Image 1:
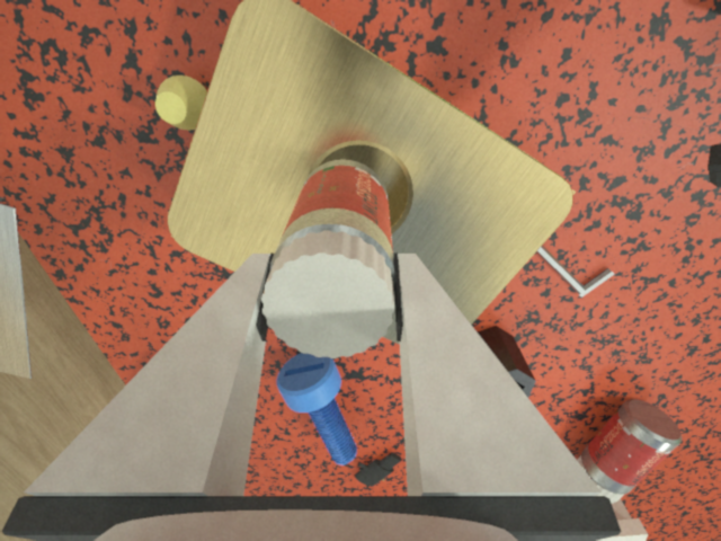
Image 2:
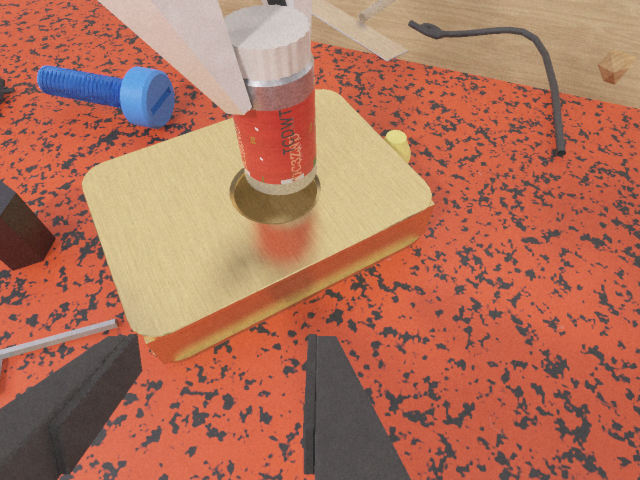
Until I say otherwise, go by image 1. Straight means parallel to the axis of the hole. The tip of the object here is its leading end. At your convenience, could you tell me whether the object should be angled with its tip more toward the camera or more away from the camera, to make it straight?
Away
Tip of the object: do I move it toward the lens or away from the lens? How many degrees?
Away from the lens, 2°
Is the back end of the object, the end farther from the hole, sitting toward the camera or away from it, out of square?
Away from it
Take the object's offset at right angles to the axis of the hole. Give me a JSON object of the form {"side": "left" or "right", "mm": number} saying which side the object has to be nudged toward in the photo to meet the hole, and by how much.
{"side": "right", "mm": 6}
